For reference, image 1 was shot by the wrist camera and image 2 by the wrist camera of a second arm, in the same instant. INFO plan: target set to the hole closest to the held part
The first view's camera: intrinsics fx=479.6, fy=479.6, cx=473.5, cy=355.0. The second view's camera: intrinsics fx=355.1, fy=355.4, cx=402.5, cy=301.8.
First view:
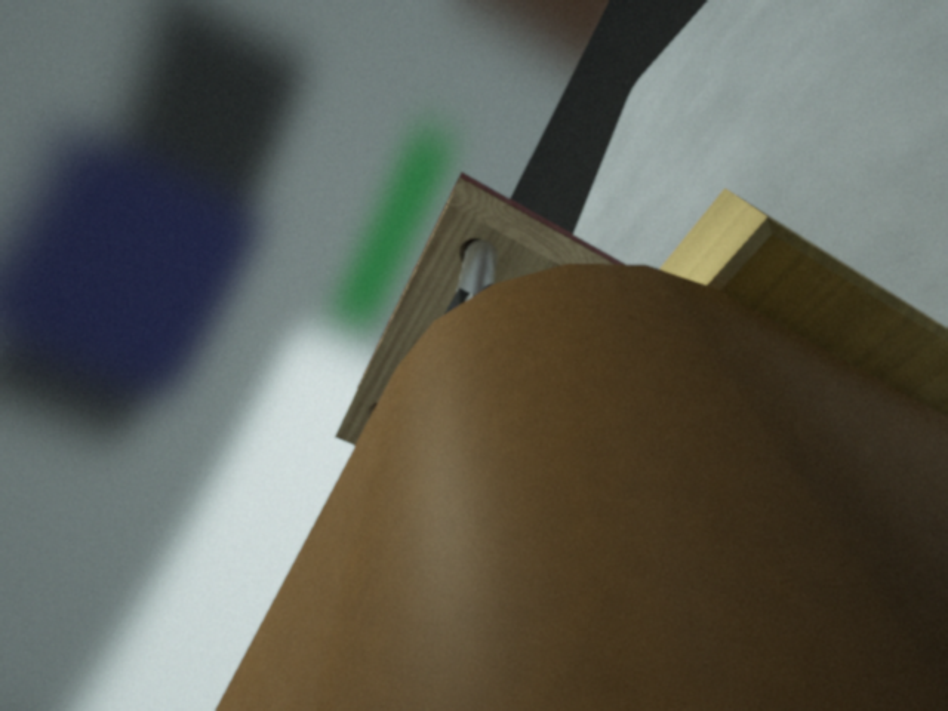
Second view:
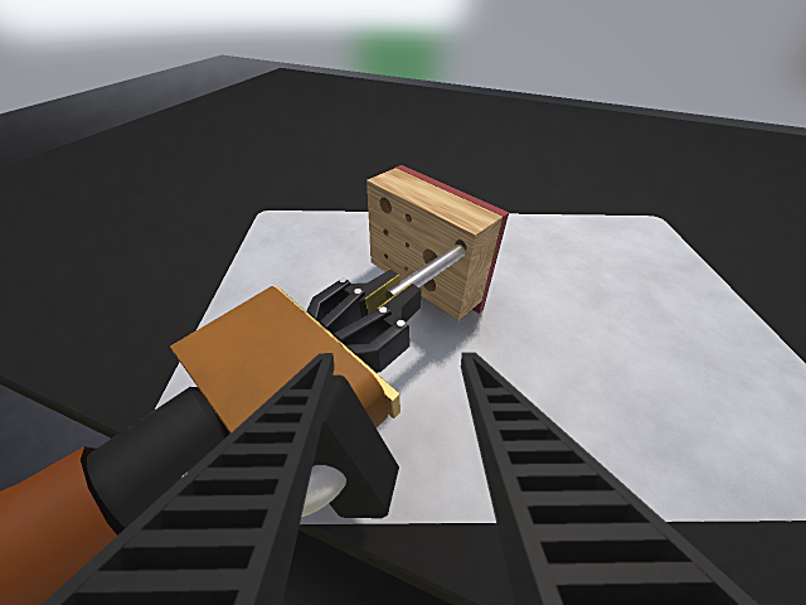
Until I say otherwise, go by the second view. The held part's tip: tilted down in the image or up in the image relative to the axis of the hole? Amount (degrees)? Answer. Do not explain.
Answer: 0.0°
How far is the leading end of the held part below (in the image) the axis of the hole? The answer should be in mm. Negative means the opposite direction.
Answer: 2.4
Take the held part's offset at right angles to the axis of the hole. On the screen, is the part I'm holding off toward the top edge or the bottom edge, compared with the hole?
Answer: bottom
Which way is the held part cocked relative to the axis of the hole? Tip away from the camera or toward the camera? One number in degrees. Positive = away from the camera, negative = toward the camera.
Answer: 0.0
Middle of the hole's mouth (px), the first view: (474,253)
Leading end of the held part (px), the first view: (481,255)
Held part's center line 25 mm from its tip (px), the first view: (476,287)
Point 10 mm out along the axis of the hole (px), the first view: (472,264)
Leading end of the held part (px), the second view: (459,250)
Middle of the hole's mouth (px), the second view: (460,246)
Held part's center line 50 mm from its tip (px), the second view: (415,280)
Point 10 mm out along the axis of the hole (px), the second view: (452,251)
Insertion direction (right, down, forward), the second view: [0.70, -0.49, 0.52]
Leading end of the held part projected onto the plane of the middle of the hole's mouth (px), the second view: (462,249)
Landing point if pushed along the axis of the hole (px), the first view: (482,252)
